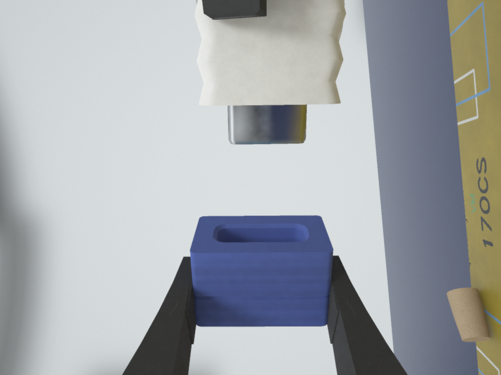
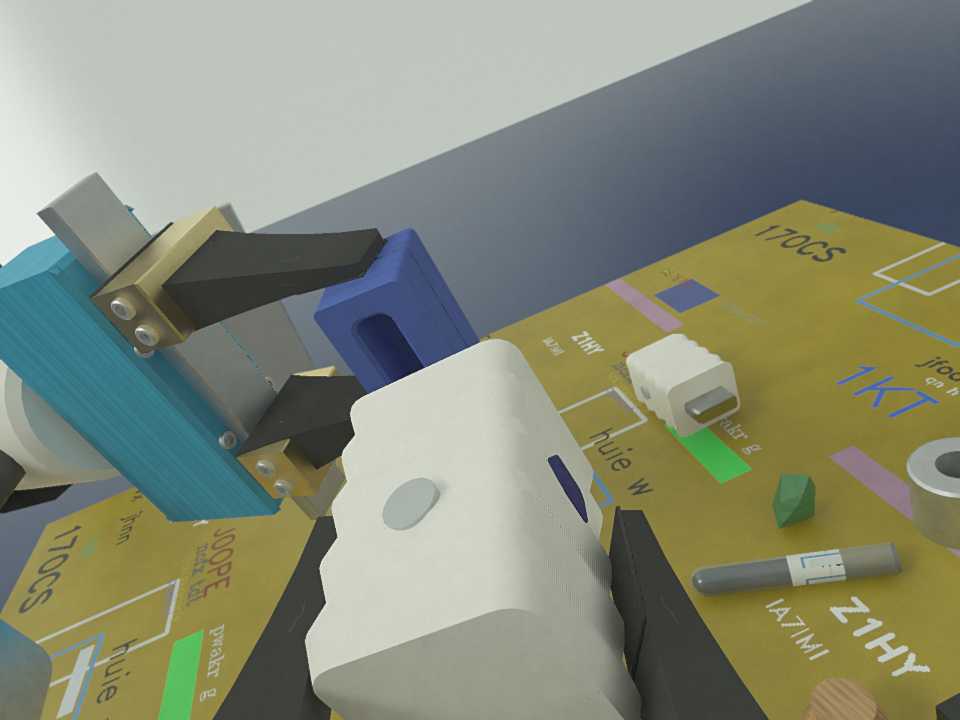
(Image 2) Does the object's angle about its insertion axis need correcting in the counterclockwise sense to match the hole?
No.

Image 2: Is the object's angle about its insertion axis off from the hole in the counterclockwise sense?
Yes.

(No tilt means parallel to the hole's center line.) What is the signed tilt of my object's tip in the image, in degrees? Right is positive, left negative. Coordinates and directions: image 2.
-4°

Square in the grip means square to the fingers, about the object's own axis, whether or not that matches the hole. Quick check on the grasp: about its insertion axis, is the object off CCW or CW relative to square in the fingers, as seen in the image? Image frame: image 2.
CCW

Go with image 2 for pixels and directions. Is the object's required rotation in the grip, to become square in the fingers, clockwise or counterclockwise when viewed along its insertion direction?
Clockwise

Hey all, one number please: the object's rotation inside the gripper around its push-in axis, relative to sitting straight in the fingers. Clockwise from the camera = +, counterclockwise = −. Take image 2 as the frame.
-28°

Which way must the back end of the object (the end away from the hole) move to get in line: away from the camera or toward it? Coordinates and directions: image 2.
Away from the camera

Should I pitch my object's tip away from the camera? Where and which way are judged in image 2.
No.

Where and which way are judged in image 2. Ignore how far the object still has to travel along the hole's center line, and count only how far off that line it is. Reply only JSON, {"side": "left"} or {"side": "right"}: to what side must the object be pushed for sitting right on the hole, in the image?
{"side": "left"}

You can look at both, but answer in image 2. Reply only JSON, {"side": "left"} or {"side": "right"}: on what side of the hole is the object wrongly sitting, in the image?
{"side": "right"}

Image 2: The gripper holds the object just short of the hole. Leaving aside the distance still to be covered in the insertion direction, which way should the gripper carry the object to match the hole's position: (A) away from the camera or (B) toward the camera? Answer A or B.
A

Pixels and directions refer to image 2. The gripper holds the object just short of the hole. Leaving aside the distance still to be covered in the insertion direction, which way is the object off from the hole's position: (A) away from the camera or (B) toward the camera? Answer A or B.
B

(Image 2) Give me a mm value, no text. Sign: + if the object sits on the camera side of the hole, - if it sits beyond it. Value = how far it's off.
9
